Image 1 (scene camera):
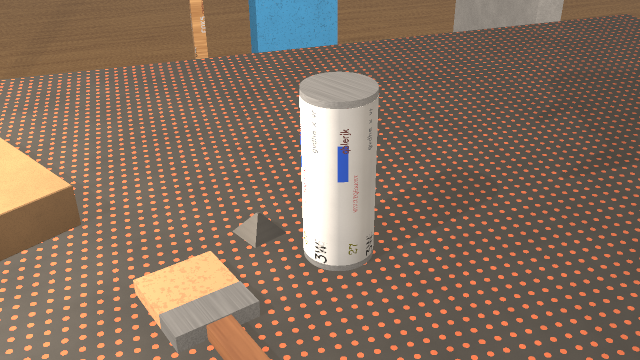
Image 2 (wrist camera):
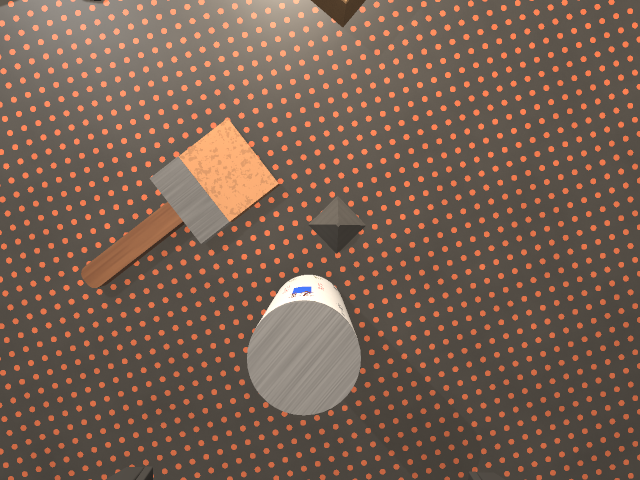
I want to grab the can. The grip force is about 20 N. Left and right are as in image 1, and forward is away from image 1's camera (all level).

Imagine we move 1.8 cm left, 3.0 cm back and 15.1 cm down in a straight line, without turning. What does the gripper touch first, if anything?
The can
